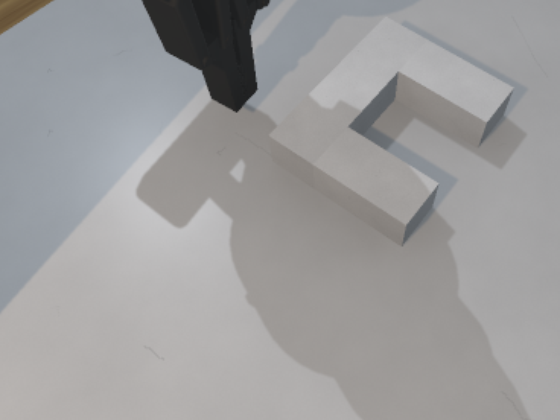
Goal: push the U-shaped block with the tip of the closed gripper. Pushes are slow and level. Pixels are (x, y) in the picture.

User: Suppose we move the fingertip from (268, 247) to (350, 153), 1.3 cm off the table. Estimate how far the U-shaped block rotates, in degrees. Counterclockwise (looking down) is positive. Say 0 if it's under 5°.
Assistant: 0
